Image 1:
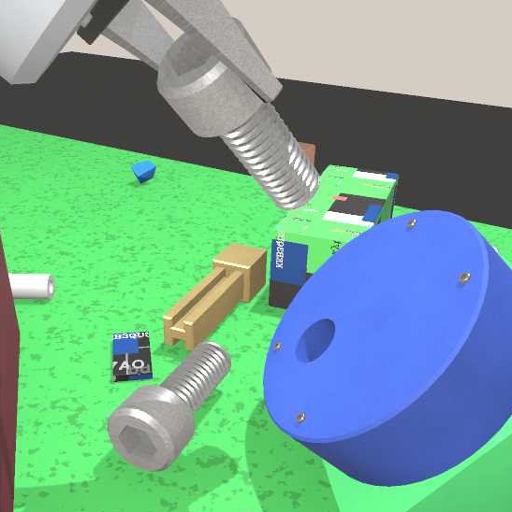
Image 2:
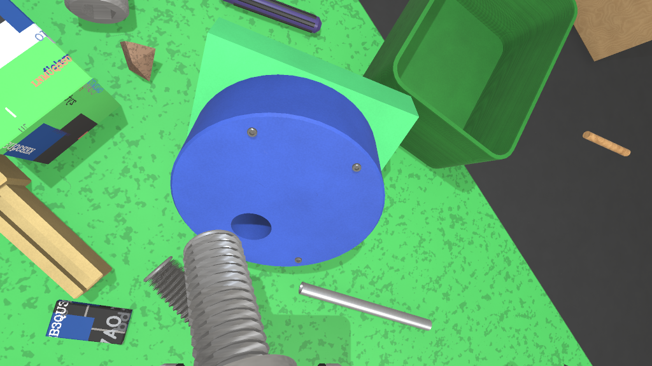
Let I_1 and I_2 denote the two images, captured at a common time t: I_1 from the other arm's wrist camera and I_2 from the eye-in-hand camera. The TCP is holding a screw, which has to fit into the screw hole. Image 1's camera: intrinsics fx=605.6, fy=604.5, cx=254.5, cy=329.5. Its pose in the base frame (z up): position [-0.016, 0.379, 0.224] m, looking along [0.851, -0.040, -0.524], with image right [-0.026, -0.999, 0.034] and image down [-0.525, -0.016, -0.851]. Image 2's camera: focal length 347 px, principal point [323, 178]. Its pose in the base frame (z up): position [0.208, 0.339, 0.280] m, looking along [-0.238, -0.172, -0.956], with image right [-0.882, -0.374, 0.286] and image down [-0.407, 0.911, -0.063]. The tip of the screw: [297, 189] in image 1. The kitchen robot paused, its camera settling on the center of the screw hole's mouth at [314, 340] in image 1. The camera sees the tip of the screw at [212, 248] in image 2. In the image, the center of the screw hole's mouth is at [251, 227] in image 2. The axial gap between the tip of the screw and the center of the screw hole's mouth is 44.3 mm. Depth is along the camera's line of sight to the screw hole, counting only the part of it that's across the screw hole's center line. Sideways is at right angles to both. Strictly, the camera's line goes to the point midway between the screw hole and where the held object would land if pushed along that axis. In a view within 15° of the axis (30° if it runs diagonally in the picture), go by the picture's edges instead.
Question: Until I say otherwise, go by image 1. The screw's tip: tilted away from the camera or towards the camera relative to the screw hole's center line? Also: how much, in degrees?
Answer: Away, 21 degrees
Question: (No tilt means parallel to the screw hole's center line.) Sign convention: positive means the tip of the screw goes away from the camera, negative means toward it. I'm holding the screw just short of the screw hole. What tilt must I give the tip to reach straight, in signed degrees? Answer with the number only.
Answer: -21
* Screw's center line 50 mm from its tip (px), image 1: [224, 92]
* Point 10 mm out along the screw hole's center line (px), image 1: [298, 326]
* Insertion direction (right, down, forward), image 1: [0.70, 0.54, 0.46]
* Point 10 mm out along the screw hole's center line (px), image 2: [248, 242]
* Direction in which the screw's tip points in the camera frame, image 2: [-0.36, -0.60, 0.71]
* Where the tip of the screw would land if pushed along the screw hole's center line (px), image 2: [236, 168]
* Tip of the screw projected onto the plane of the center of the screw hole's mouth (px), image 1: [370, 260]
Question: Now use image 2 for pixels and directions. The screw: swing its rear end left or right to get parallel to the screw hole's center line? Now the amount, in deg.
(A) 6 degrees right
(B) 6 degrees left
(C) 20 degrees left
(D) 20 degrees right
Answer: C
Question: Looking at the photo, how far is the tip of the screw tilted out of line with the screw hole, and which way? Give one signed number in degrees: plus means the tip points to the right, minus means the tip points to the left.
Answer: -20°
